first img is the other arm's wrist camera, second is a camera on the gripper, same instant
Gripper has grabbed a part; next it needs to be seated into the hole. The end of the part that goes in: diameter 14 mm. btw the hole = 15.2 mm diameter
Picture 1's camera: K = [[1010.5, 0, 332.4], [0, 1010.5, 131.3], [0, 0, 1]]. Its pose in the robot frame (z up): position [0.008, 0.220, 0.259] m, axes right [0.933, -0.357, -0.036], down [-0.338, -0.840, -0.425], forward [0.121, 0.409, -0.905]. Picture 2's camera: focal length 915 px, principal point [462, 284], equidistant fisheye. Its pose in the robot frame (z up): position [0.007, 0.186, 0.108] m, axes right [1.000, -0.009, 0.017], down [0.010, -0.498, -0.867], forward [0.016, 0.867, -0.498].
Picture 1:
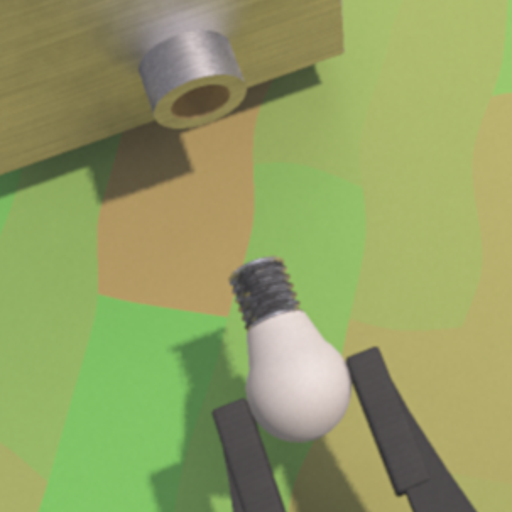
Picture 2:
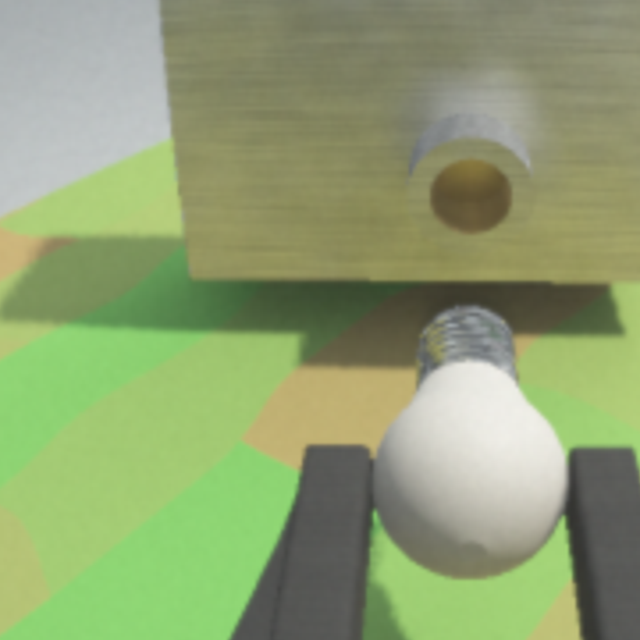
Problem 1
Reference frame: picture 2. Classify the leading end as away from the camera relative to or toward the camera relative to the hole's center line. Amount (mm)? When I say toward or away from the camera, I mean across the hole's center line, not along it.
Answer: away, 3.1 mm
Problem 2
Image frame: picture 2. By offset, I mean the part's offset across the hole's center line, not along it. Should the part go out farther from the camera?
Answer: No
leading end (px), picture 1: [255, 269]
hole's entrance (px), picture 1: [200, 102]
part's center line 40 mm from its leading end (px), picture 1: [316, 436]
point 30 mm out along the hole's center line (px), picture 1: [240, 208]
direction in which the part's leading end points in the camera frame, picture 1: [-0.36, -0.84, 0.41]
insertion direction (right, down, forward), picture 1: [-0.36, -0.84, 0.41]
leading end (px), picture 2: [466, 346]
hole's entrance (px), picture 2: [471, 197]
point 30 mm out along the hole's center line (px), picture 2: [474, 278]
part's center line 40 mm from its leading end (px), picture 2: [471, 551]
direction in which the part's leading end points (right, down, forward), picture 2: [-0.01, -0.50, 0.87]
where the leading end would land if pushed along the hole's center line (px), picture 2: [463, 212]
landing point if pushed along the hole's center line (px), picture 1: [197, 109]
